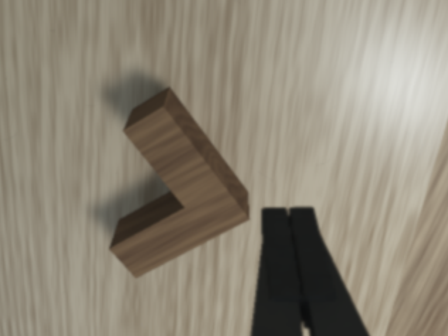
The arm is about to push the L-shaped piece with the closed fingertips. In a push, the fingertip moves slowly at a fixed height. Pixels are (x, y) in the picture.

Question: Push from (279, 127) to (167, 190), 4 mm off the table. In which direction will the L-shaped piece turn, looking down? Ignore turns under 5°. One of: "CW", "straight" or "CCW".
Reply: straight
